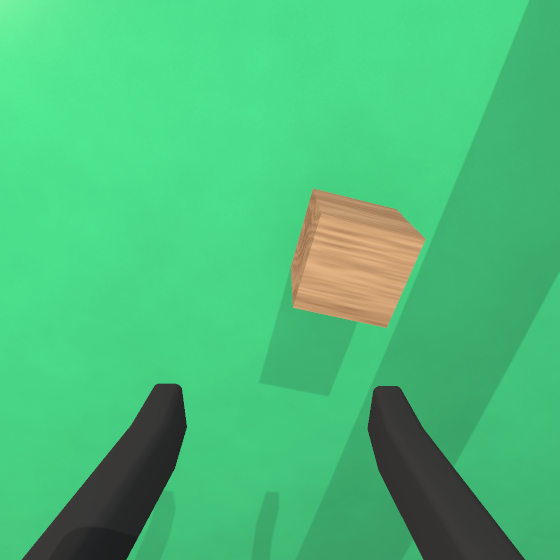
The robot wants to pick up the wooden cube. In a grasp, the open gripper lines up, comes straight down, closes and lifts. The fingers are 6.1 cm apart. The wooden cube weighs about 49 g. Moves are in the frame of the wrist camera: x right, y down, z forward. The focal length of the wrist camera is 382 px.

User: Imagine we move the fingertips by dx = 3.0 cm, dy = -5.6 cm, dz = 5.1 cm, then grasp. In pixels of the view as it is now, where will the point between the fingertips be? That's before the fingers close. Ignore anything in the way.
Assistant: (344, 251)

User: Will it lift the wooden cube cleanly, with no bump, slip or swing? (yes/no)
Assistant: yes
